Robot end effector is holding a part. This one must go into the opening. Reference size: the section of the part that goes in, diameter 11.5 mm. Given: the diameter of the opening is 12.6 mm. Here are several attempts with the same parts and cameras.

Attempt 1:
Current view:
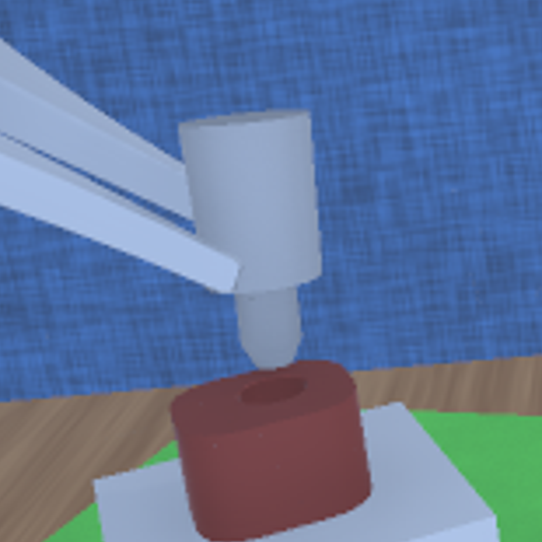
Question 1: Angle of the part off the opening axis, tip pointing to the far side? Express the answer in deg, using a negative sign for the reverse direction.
-5.2

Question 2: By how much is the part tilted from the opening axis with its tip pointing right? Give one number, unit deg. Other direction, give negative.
-2.8

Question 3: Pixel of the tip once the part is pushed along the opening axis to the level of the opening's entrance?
[276, 375]

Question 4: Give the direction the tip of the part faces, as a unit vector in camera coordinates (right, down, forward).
[0.09, 0.98, 0.17]

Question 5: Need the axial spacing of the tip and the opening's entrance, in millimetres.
2.5 mm

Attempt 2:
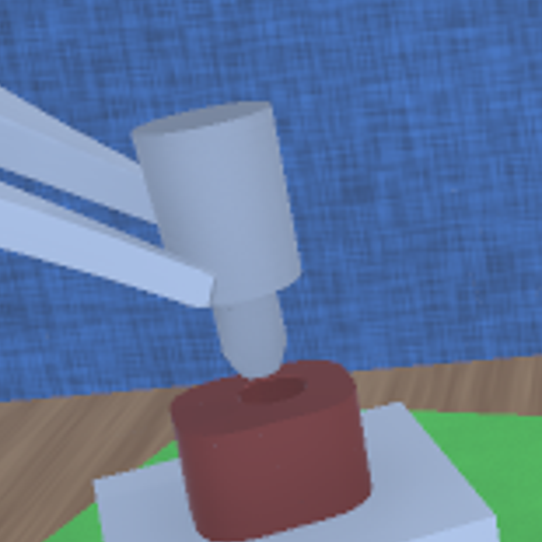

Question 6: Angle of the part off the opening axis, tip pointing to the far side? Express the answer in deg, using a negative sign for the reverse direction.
-1.7

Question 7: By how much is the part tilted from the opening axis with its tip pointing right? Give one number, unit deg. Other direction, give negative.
2.9

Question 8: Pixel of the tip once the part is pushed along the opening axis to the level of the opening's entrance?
[266, 402]

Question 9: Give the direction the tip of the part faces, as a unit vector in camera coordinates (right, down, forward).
[0.17, 0.95, 0.24]

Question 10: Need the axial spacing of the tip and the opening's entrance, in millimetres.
6.2 mm

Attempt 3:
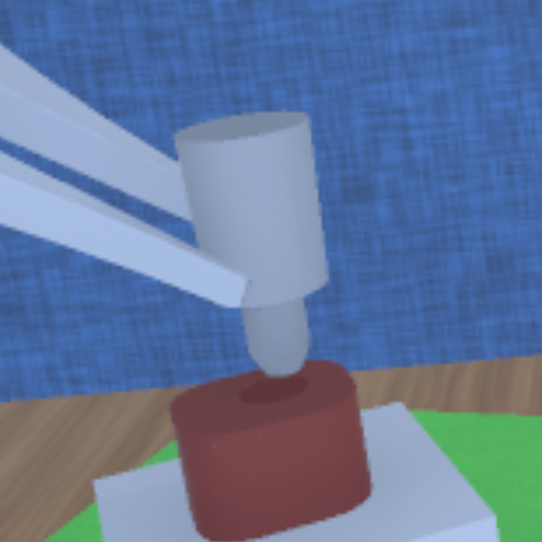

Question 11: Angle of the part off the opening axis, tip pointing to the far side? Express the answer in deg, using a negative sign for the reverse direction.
0.0

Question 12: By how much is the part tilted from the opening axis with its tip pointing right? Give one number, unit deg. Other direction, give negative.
0.0

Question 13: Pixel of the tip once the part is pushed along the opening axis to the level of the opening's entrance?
[285, 380]

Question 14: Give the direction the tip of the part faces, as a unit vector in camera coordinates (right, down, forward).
[0.12, 0.96, 0.26]

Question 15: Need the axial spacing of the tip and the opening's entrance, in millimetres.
2.2 mm

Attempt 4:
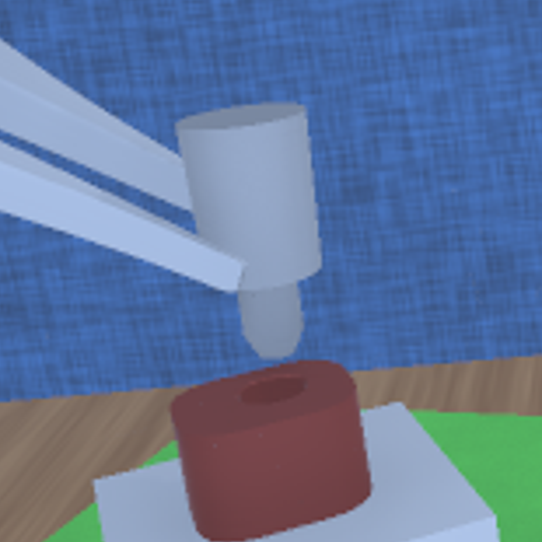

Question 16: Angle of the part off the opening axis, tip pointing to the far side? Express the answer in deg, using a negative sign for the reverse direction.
-0.4

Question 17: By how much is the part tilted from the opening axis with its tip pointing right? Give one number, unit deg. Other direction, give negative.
-1.0

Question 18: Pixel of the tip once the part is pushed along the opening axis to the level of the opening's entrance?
[279, 363]

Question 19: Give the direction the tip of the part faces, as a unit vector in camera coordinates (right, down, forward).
[0.10, 0.96, 0.25]

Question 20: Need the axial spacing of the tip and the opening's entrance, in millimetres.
2.3 mm

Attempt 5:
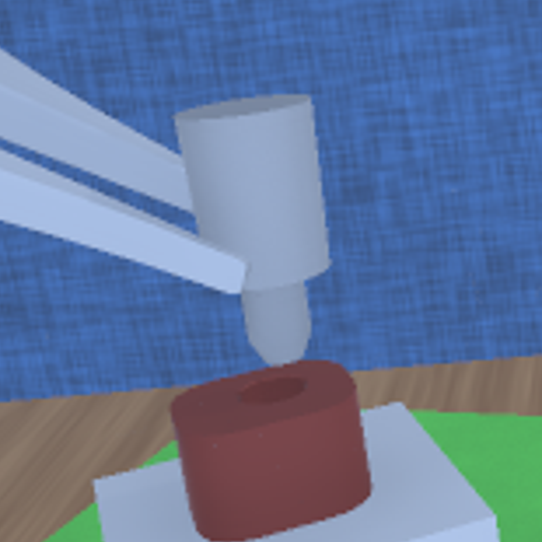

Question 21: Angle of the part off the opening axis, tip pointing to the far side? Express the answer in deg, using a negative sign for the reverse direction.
-2.2

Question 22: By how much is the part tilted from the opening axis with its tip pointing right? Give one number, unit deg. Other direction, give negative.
-0.5

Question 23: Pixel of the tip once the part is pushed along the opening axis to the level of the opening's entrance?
[289, 389]

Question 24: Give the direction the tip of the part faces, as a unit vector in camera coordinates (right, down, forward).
[0.12, 0.97, 0.22]

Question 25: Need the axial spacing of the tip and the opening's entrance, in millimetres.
6.2 mm

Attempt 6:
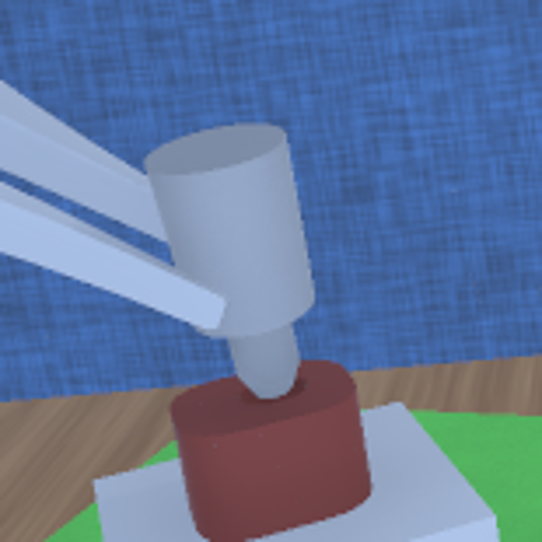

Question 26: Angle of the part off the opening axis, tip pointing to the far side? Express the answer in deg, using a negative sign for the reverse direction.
6.1

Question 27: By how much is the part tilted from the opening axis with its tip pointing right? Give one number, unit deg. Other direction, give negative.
3.1

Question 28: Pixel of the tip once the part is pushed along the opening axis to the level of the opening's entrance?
[275, 397]

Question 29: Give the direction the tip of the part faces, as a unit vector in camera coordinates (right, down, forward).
[0.14, 0.92, 0.37]

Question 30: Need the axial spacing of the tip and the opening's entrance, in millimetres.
1.8 mm

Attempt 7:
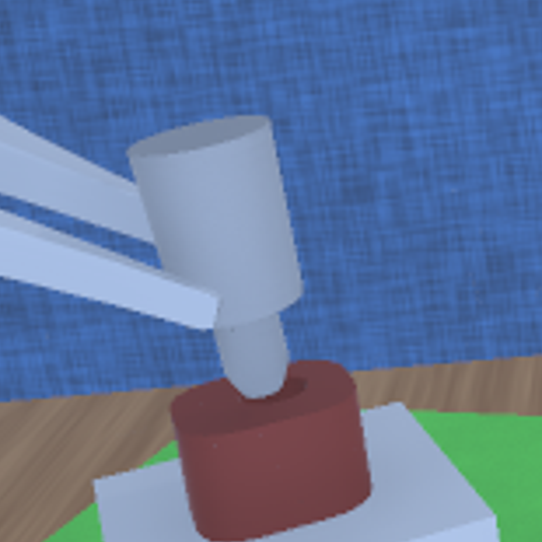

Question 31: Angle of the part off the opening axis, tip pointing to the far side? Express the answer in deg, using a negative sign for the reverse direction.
0.3

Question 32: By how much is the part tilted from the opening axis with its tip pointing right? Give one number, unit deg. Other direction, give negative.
3.7

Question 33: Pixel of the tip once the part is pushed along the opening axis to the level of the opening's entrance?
[267, 411]

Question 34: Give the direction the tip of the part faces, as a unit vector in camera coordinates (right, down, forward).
[0.18, 0.94, 0.28]

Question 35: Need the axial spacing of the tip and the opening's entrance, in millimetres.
4.3 mm

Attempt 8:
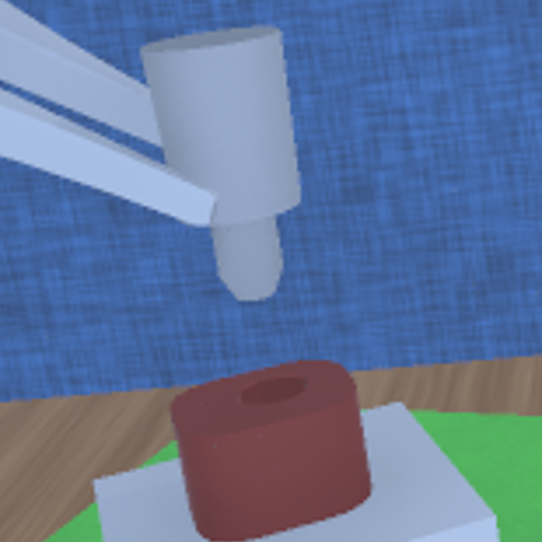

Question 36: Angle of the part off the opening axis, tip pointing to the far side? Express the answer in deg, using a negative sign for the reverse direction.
0.0

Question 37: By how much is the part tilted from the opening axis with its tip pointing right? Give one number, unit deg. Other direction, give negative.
0.0

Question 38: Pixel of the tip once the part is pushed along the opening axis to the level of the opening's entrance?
[272, 389]

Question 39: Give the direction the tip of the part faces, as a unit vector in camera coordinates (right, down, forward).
[0.12, 0.96, 0.26]

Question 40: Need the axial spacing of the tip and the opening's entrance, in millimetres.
18.6 mm
